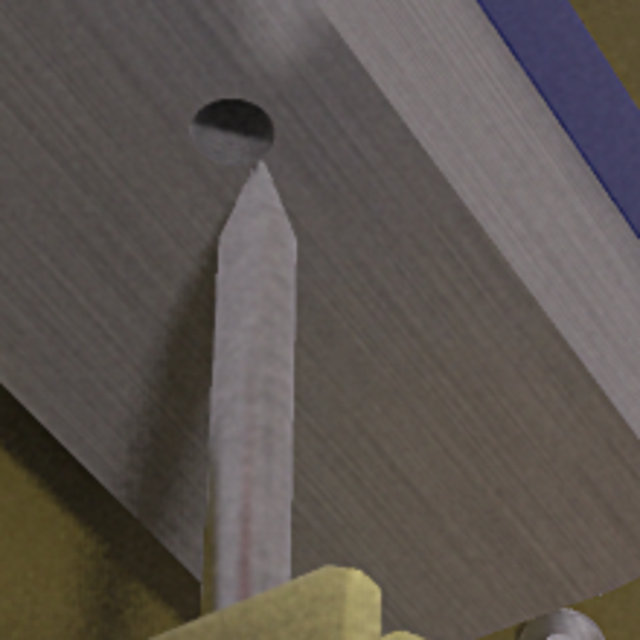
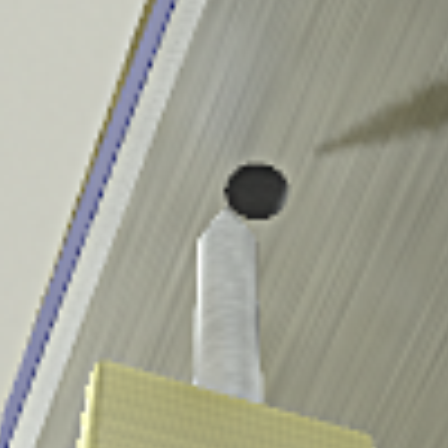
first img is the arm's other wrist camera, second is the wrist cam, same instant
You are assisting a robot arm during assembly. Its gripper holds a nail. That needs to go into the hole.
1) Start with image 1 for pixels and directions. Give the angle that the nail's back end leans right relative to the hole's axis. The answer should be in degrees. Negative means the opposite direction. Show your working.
Leading end at (260, 165)
20 mm back along its center line: (251, 432)
If it were straight, that would be at (238, 417)
The difference has a component of 14.6 px right
At about 19.95 px/mm, that's 14.6 / 19.95 = 0.7 mm
Its back end leans asin(0.7 / 20) = 2° that way, so its leading end points left
So: 2
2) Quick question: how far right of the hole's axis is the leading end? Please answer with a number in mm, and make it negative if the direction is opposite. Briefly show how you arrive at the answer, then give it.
Leading end at (260, 165), hole at (232, 132)
Gap along the axis ≈ 4.6 mm
Pushed straight in, it lands at (264, 116)
Its miss has a component of 30.3 px right
Scale that way ≈ 17.27 px/mm
Offset = 30.3 / 17.27 = 1.8 mm
So: 1.8
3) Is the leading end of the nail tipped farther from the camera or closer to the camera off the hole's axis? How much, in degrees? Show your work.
Leading end at (260, 165)
20 mm back along its center line: (251, 432)
If it were straight, that would be at (238, 417)
The difference has a component of 14.4 px farther from the camera
At about 14.04 px/mm, that's 14.4 / 14.04 = 1.0 mm
Its back end leans asin(1.0 / 20) = 3° that way, so its leading end points closer to the camera
So: Closer, 3°
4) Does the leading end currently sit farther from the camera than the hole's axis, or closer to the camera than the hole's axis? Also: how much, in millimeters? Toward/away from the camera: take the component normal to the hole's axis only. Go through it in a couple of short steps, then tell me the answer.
Image 1: leading end at (260, 165), hole at (232, 132)
Image 2: leading end at (227, 211), hole at (256, 191)
Let g be the gap along the axis, d the offset away from image 1's camera, and s the offset to the right in image 1
s ≈ 1.8 mm
In image 1 it looks 1.7 mm out along the axis: 0.61 g + 0.79 d - 0.01 s = 1.7
In image 2 it looks 1.5 mm out along the axis: 0.46 g - 0.48 d - 0.75 s = 1.5
Solving: g = 4.7 mm, d = -1.4 mm
So: Closer, 1.4 mm
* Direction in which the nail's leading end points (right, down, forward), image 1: [0.03, -0.76, 0.65]
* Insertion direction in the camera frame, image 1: [0.06, -0.72, 0.69]
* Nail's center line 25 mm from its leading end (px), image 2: (227, 376)
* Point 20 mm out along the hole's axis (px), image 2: (253, 328)
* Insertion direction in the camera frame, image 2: [0.00, -0.46, 0.89]
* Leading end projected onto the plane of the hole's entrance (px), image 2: (229, 182)
